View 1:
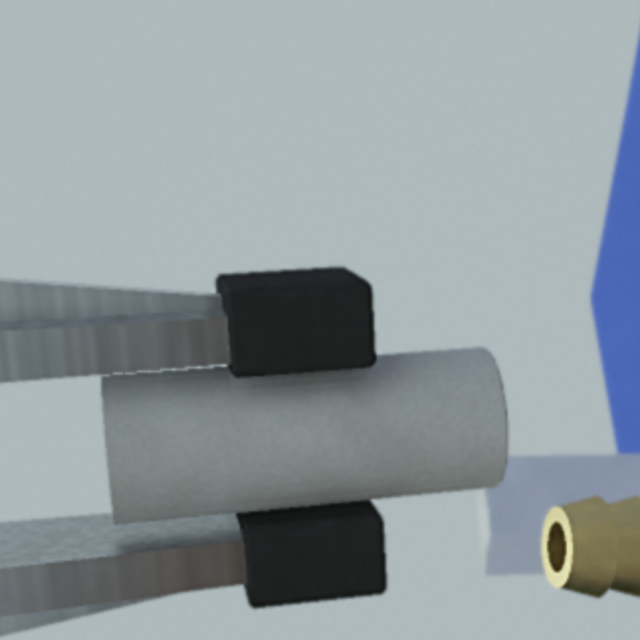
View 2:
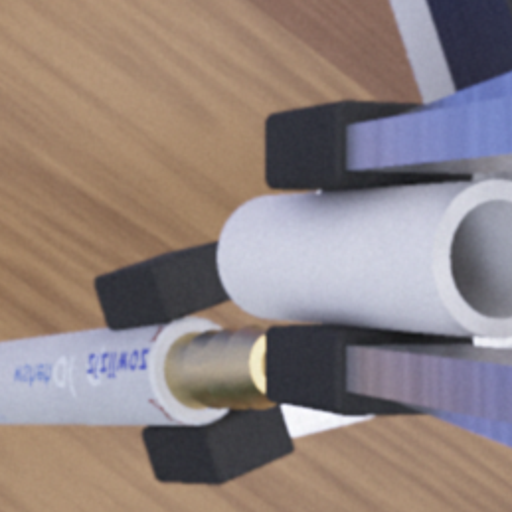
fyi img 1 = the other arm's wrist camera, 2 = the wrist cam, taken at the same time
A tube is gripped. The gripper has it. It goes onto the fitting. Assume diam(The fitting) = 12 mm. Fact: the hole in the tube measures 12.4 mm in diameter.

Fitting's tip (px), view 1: [556, 547]
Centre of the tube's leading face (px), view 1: [489, 417]
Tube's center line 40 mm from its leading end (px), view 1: [139, 447]
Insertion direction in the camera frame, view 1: [0.96, 0.01, 0.28]
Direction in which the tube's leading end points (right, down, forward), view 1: [0.98, -0.09, 0.20]
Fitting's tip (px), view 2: [279, 365]
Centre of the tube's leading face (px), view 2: [271, 257]
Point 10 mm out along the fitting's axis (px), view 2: [324, 362]
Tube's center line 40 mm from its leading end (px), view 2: [477, 259]
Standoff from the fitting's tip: 8 mm
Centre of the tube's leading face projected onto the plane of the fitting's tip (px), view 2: [238, 263]
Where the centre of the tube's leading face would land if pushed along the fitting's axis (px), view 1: [550, 418]

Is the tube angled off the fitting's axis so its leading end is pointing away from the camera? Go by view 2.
Yes

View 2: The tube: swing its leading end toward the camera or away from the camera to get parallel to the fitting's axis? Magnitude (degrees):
Toward, 4.3°

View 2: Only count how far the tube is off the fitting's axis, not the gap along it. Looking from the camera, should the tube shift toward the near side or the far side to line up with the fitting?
Far side

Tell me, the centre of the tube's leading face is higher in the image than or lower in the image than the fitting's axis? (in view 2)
Higher

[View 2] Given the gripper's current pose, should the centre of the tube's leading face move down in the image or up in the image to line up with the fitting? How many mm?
Down, 15 mm

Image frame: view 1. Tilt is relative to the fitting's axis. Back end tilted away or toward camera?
away
